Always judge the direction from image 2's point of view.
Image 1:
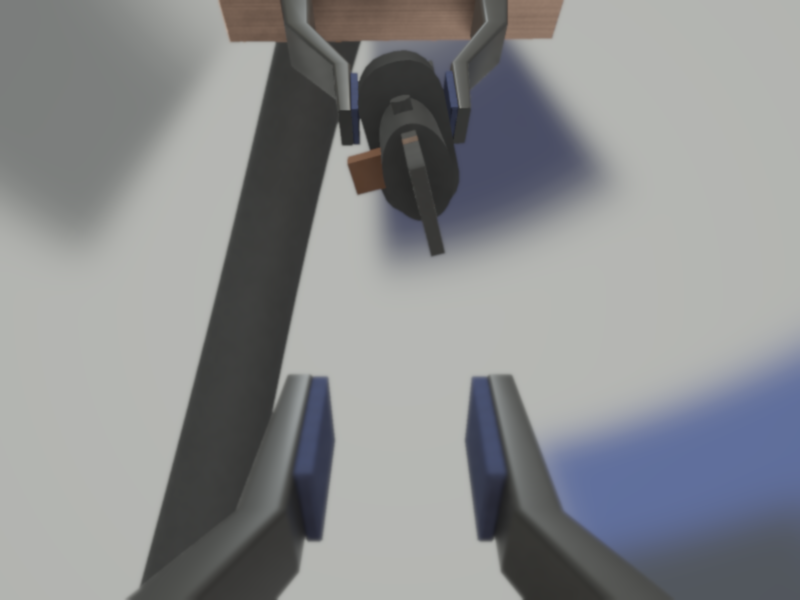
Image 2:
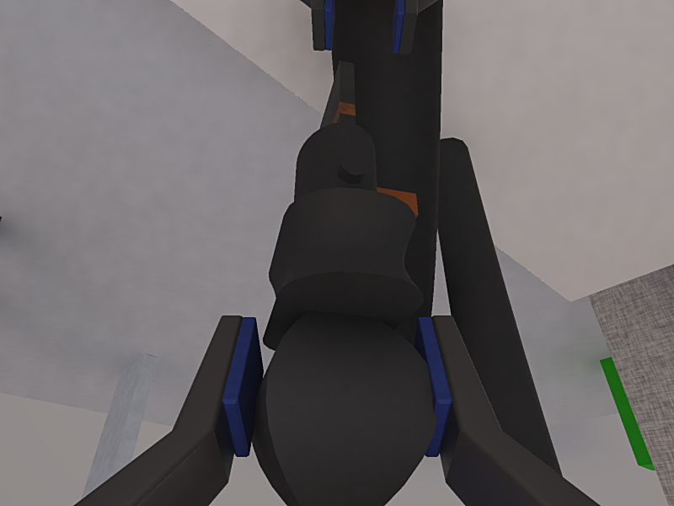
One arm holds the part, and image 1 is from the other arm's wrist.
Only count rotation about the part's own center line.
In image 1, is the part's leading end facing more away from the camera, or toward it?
Toward
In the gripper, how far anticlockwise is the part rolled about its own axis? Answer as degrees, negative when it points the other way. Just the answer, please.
-14
